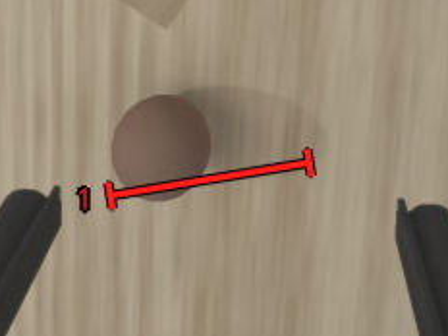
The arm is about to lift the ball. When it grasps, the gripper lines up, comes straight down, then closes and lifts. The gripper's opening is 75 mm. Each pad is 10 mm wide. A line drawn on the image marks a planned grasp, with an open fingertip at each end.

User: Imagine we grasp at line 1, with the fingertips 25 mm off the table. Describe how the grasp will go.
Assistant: It slips out as the fingers close.
